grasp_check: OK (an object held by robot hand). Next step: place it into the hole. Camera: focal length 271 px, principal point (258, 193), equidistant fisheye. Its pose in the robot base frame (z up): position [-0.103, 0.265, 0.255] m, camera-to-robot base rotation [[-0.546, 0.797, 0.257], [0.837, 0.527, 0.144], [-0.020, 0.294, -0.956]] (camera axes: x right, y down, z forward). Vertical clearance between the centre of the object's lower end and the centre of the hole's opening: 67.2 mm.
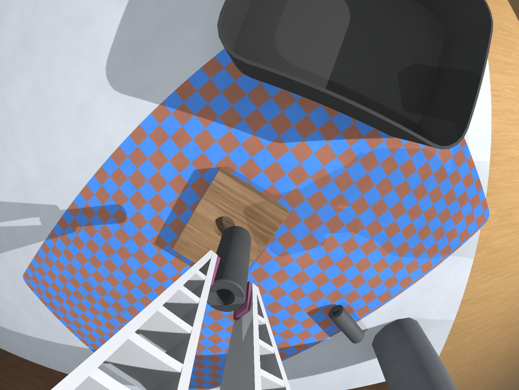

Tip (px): (236, 239)
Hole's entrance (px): (224, 226)
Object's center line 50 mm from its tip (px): (227, 280)
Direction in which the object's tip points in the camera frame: [0.02, -0.29, 0.96]
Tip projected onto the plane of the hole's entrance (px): (243, 207)

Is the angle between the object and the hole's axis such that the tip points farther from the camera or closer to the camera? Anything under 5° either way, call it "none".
none

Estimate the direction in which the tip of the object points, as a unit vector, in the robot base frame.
[0.00, 0.00, -1.00]

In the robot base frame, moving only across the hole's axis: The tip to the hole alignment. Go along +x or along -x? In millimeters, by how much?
+x, 27.5 mm

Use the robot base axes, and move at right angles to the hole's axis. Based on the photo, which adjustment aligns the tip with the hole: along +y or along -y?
-y

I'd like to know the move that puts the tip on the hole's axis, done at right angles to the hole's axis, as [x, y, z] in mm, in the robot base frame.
[27.5, -4.5, 0.0]

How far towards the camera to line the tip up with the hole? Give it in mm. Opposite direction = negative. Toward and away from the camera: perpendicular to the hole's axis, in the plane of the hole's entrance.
-25.0
